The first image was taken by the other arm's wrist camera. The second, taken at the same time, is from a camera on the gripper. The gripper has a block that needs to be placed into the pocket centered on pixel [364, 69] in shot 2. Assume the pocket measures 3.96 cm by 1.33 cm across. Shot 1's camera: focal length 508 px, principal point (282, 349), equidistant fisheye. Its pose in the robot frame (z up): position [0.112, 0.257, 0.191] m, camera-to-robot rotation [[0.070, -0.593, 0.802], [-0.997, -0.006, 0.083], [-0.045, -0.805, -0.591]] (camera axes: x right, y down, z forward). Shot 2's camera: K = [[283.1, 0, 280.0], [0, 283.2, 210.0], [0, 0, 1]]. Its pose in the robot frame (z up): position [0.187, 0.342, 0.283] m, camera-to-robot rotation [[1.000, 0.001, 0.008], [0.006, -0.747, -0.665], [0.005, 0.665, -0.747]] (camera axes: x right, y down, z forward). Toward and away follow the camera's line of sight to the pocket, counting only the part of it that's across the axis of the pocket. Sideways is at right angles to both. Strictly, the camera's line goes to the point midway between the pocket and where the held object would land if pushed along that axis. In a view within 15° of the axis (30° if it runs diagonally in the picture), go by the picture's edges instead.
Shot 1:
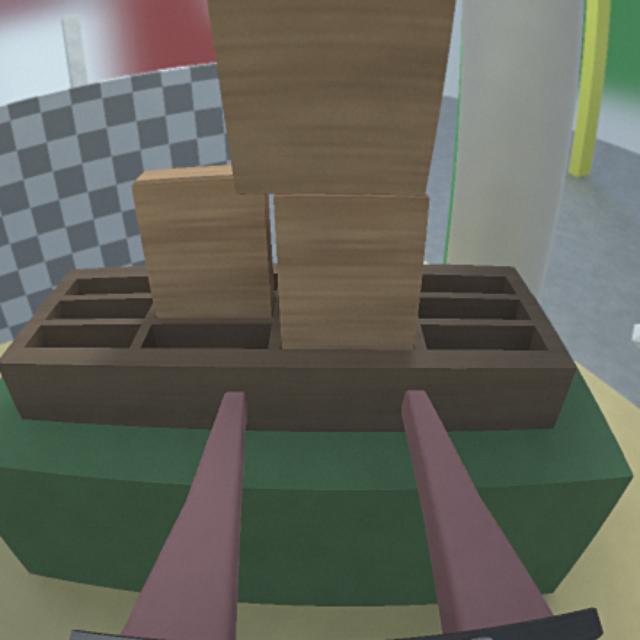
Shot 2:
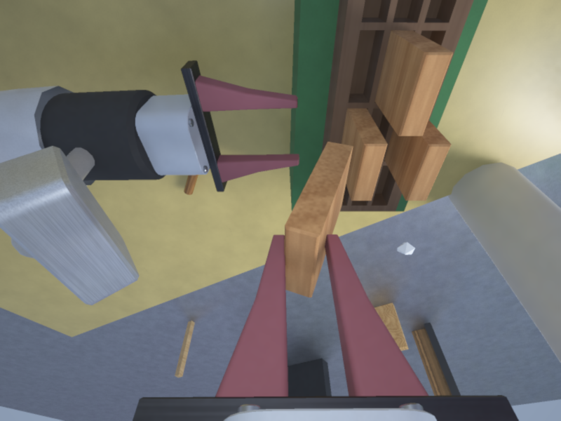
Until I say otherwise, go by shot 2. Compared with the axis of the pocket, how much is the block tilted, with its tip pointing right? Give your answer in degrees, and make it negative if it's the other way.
18
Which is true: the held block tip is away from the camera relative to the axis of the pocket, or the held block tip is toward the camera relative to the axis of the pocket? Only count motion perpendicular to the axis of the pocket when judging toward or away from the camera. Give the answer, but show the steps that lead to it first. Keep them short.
Shot 2: tip at (335, 175), pocket at (364, 69)
Shot 1: tip at (330, 178), pocket at (206, 335)
Let g be the gap along the axis, d the offset away from shot 2's camera, and s the offset to the right in shot 2
s ≈ -37.2 mm
In shot 2 it looks 30.3 mm out along the axis: 0.36 g + 0.9 d + 0.25 s = 30.3
In shot 1 it looks 29.1 mm out along the axis: 0.83 g + 0.15 d + 0.54 s = 29.1
Solving: g = 55.3 mm, d = 21.9 mm
Answer: away
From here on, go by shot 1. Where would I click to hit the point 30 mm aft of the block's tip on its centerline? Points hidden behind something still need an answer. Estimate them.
(331, 49)
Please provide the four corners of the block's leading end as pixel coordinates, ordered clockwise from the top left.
(246, 164), (412, 165), (419, 196), (241, 194)
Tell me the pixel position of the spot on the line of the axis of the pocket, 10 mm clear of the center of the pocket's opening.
(202, 308)
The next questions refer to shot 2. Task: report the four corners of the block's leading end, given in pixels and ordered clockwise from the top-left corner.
(329, 142), (351, 146), (340, 204), (322, 199)
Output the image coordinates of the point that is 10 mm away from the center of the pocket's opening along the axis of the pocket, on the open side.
(368, 74)
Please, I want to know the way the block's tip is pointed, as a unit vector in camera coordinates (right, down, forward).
[0.35, -0.63, 0.69]
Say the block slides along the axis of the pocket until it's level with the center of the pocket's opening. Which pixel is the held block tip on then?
(323, 128)
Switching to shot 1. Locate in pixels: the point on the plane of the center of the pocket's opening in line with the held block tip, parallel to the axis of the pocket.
(329, 380)
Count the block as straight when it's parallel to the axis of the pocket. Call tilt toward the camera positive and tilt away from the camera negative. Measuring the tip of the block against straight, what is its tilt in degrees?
-21°
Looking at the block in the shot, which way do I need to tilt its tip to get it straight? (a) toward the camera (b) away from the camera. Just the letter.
a
